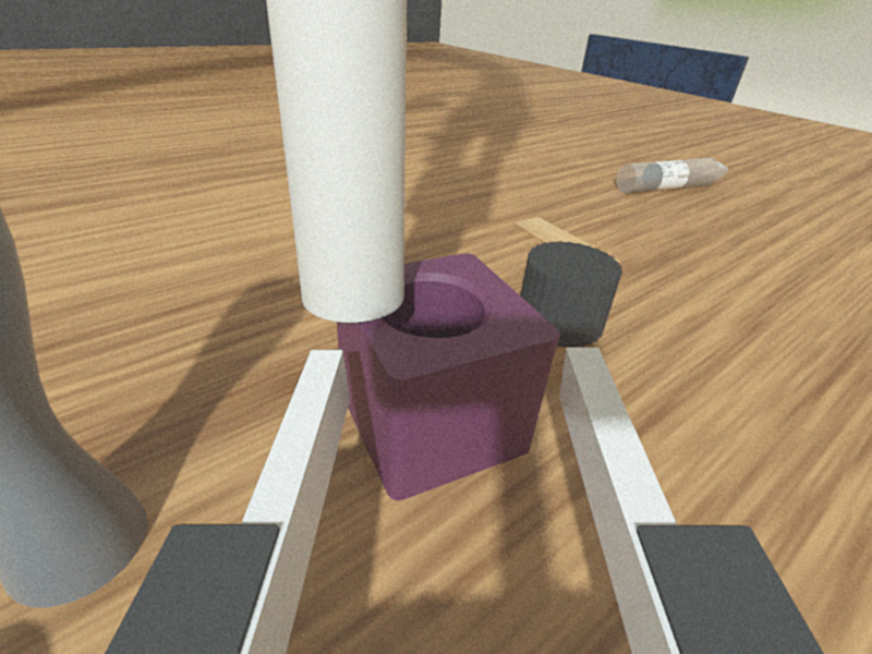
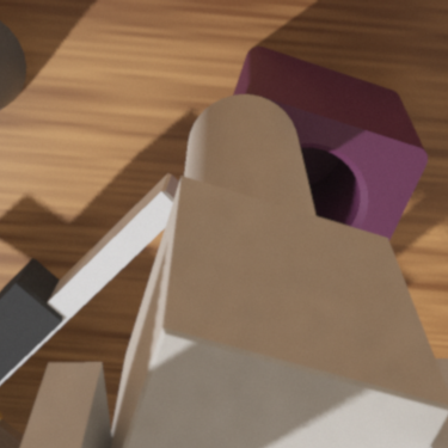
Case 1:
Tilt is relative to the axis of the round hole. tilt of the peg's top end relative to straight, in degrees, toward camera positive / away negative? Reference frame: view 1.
-3°
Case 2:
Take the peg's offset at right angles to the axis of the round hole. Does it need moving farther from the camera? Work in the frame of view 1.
No.
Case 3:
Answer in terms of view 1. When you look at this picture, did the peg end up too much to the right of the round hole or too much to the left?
left
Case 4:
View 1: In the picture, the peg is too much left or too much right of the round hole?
Too much left
